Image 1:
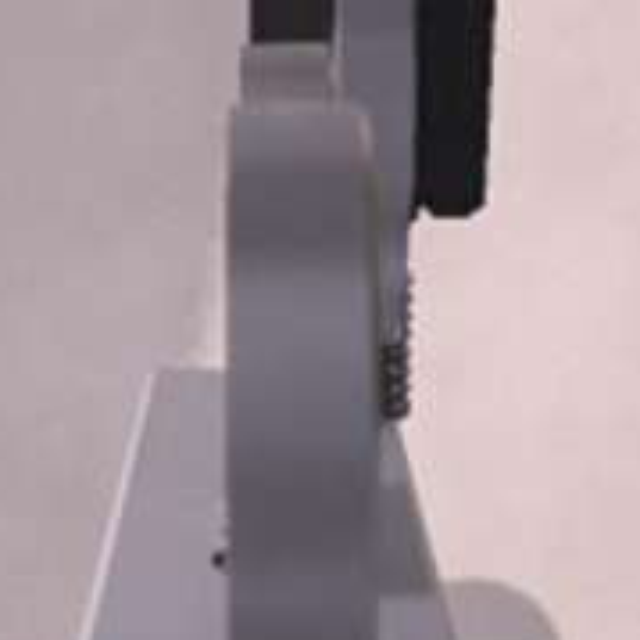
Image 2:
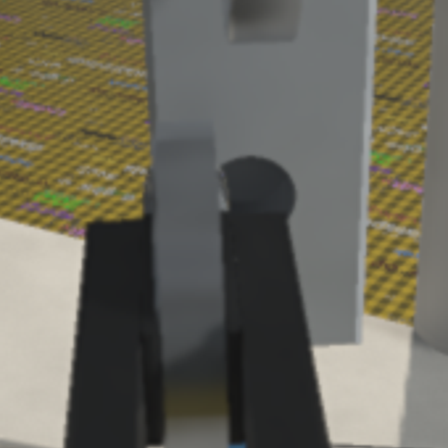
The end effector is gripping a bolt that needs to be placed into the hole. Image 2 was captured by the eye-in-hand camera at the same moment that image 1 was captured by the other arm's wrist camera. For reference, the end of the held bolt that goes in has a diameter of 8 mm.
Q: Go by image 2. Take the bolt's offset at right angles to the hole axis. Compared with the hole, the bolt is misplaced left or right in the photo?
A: Left
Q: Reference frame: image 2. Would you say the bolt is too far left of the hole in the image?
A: Yes
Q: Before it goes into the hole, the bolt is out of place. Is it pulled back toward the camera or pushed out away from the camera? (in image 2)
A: Pulled back
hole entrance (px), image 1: [281, 414]
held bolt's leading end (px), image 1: [360, 416]
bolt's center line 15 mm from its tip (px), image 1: [363, 207]
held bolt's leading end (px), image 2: [184, 186]
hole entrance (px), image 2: [248, 198]
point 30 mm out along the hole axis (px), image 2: [271, 388]
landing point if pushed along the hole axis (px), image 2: [184, 185]
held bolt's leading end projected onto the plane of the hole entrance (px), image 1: [360, 418]
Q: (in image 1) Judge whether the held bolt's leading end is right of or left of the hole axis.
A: right
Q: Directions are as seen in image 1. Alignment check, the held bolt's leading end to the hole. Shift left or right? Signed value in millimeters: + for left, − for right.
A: 6.0
